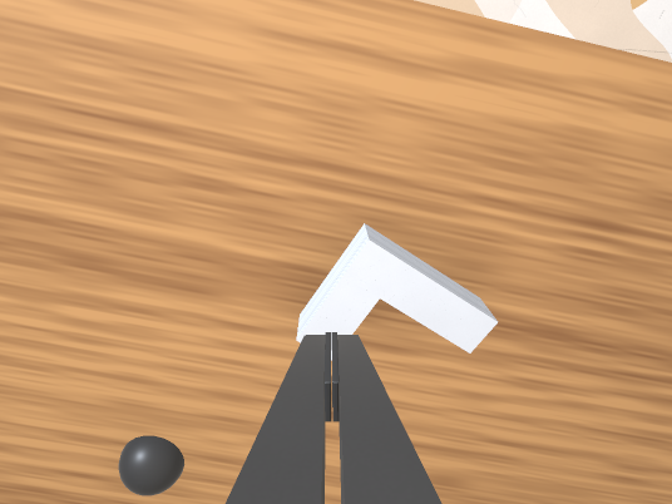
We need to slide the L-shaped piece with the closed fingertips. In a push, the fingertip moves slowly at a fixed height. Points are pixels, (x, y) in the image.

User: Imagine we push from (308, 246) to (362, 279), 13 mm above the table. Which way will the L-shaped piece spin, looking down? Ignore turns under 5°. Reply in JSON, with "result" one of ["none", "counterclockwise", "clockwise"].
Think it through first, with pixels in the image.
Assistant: In the image, it goes mostly right.
The center of mass is at (388, 294).
The push's line passes through the center of mass.
Pushing right, through the center of mass, slides it with almost no turn.
Answer: {"result": "none"}
